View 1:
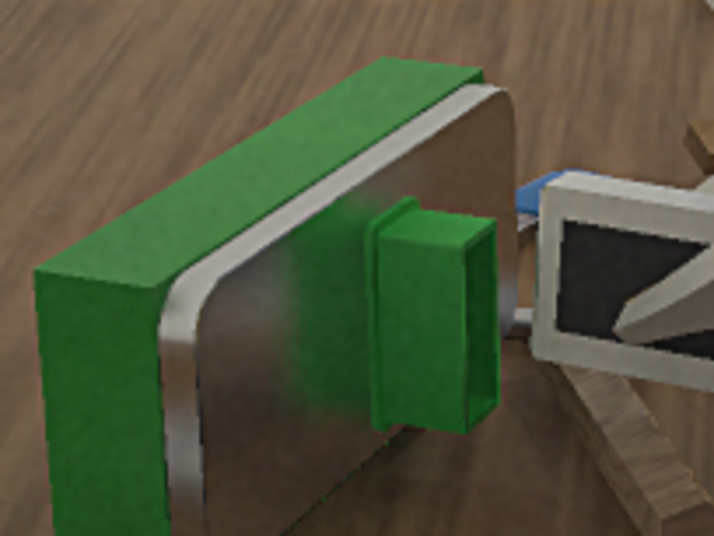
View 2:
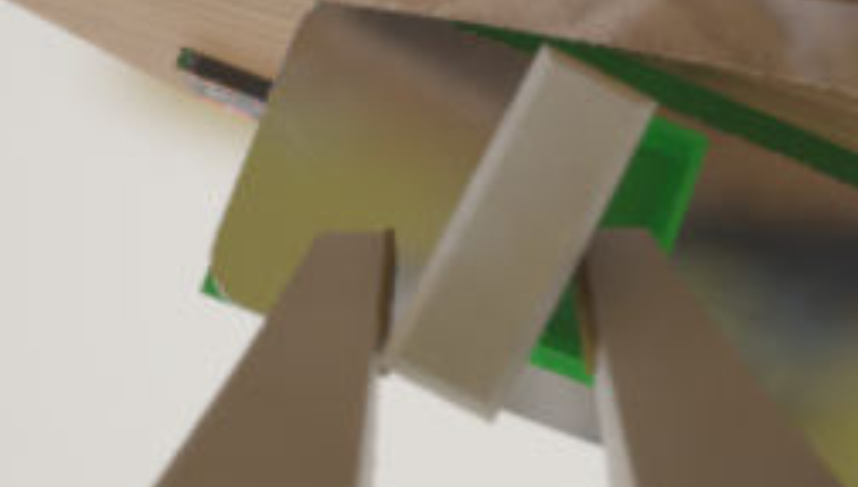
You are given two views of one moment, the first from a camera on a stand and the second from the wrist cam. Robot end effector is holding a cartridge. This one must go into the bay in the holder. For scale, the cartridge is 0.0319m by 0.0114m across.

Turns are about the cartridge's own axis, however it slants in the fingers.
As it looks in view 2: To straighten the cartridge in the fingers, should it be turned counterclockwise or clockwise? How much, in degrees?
28° counterclockwise
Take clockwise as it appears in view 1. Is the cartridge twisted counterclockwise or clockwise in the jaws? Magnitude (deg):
28° clockwise
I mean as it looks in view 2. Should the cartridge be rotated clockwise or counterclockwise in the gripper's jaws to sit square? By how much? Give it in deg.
28° counterclockwise
